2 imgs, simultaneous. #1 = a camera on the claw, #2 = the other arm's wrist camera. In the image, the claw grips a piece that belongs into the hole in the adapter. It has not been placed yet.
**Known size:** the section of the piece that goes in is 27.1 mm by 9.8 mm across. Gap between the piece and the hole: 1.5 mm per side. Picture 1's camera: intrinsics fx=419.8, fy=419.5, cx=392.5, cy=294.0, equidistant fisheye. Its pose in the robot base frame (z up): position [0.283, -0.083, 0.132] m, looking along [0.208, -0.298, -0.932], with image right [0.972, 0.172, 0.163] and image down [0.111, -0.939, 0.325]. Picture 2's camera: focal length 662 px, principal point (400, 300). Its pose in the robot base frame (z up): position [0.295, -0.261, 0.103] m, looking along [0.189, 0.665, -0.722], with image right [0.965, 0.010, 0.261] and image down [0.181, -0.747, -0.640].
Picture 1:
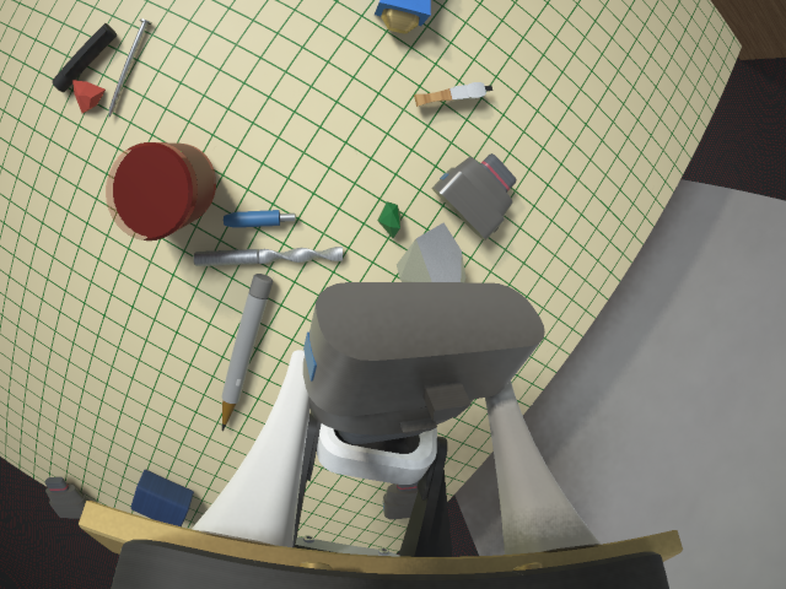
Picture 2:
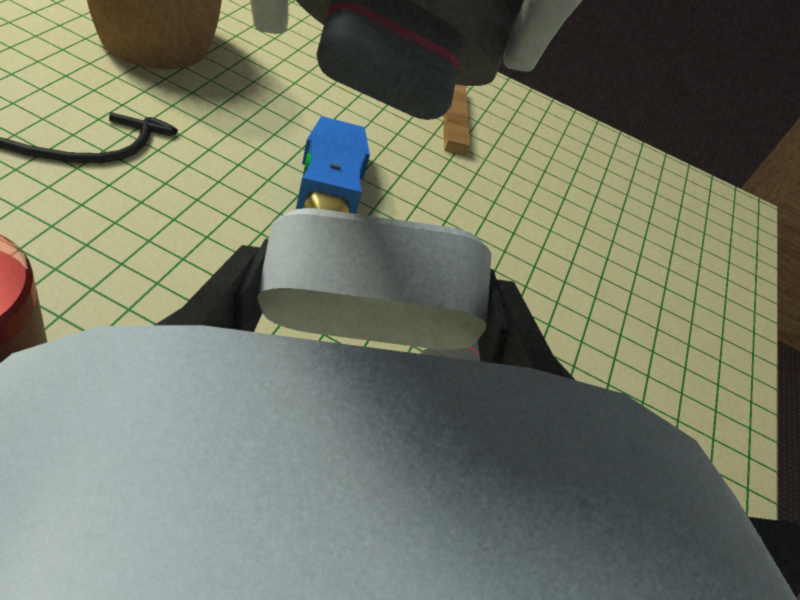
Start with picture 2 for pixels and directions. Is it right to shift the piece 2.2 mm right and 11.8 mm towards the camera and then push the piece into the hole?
No. That move goes the wrong way. Tilt the piece's back end 4° left, pivoting on its leading end. Twist it 23° clockwise, as seen from its back end. Shift the piece 2.2 mm right and 11.8 mm away from the camera. Then guide it straight in.
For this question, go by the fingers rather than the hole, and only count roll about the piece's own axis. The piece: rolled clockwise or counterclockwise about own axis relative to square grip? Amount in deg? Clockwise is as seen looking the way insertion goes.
counterclockwise, 18°
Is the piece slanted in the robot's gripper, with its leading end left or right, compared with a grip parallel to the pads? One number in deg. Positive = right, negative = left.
-7
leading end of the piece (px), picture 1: (383, 425)
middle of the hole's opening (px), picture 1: (377, 433)
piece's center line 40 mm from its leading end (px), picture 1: (434, 331)
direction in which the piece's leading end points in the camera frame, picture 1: [-0.28, 0.71, 0.64]
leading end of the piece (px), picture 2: (384, 86)
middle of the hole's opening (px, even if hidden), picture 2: (375, 236)
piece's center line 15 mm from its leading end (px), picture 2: (398, 21)
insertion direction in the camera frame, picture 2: [-0.11, 0.94, -0.33]
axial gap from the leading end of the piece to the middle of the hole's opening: 24.6 mm
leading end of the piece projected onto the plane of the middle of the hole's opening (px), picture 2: (367, 206)
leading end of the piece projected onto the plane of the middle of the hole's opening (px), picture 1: (367, 462)
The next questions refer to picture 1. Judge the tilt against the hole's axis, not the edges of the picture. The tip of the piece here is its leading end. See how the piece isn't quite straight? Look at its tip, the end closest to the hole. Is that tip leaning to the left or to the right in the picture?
Left
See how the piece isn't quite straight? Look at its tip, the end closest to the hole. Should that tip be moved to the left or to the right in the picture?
Right
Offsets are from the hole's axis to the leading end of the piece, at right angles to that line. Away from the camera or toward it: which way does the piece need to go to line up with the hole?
away
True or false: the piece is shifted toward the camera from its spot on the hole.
True
